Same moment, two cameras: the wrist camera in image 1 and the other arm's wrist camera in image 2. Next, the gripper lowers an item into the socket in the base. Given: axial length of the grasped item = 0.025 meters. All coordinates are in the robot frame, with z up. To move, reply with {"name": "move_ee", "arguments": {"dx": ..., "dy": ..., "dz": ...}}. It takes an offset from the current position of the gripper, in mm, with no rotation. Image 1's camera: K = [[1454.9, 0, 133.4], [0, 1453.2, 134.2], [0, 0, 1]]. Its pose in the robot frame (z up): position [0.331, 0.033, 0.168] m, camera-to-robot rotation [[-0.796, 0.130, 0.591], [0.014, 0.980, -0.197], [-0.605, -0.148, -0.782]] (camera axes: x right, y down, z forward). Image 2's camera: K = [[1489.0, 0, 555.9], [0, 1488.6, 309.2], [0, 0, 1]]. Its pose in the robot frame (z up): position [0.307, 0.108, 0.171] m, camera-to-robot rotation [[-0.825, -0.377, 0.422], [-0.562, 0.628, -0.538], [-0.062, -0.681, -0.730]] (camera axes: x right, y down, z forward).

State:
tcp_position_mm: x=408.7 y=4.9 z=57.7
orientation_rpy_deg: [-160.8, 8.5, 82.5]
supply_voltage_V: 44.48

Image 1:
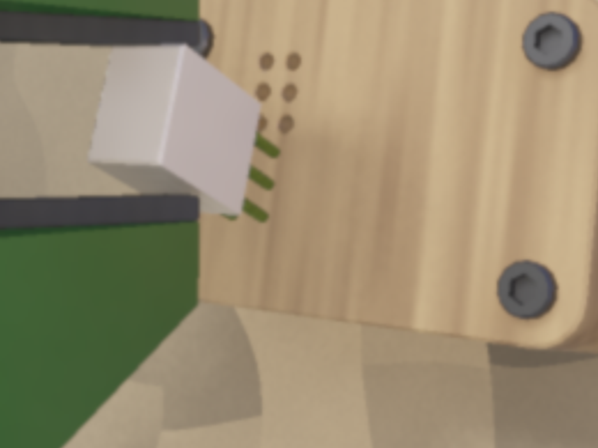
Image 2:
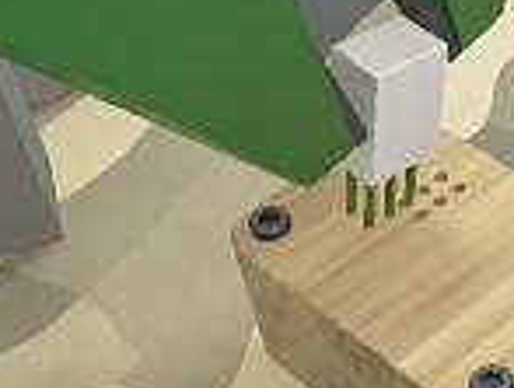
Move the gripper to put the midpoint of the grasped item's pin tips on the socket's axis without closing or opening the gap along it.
{"name": "move_ee", "arguments": {"dx": 1.6, "dy": -11.4, "dz": 0.0}}
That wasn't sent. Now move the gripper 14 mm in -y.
{"name": "move_ee", "arguments": {"dx": 0.0, "dy": -14.0, "dz": 0.0}}
